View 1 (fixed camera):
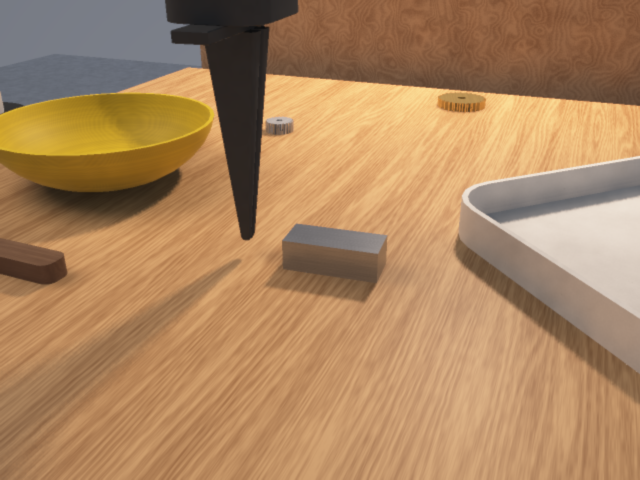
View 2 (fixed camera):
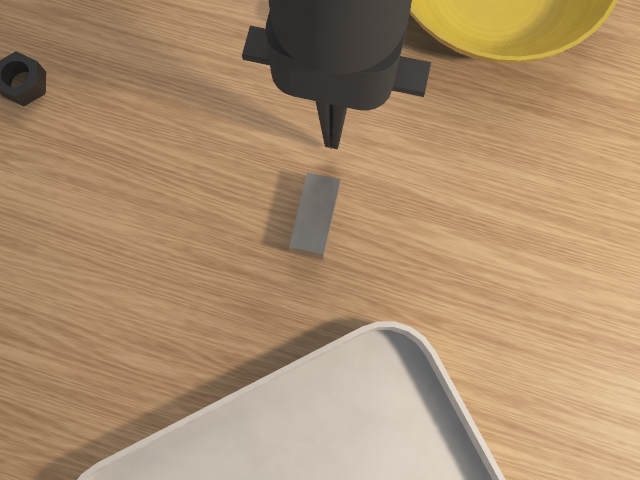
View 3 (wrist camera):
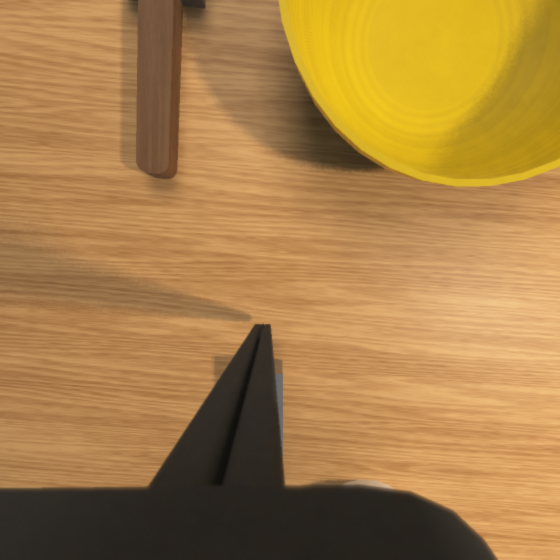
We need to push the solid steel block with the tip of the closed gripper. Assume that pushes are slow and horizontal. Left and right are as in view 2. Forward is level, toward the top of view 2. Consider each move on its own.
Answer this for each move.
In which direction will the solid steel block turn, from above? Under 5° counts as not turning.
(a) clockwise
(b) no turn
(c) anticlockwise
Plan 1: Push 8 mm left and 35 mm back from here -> b
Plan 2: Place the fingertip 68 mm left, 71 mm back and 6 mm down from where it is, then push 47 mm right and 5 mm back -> c
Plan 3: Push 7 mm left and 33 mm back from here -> b
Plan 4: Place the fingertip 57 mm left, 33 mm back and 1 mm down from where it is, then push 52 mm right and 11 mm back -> a
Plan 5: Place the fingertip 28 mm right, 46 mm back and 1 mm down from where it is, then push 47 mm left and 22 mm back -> a
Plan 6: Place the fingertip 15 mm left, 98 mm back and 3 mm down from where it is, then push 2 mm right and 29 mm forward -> b
